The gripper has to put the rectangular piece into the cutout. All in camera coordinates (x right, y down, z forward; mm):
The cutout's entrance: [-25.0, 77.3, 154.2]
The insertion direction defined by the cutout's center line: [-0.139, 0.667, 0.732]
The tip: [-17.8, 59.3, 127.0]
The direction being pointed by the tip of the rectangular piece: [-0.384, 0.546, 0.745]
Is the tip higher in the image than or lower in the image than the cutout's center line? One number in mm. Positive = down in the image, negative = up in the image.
5.0
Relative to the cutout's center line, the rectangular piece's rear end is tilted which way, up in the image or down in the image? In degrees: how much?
Down, 6°
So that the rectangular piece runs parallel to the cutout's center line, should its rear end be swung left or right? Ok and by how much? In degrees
Left, 15°
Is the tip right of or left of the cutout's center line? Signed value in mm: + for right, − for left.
2.6
